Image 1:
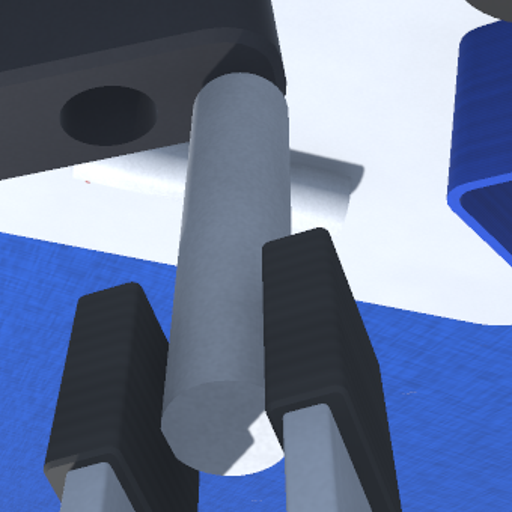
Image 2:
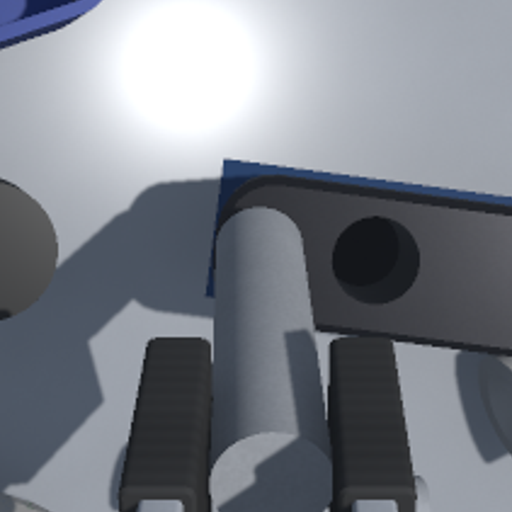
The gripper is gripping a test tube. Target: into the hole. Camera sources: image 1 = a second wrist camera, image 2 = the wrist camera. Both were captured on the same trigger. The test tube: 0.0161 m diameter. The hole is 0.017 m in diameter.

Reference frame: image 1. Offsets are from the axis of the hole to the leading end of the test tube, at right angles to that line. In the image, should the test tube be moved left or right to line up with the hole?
Left
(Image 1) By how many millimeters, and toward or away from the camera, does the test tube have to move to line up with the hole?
3.0 mm away from the camera.
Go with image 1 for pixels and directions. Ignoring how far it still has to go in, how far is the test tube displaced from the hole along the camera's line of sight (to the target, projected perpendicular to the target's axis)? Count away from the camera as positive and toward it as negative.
-3.0 mm
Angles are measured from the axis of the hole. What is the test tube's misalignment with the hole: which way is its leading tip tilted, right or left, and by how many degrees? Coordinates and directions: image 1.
Right, 7 degrees
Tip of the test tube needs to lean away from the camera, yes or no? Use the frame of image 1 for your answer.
No
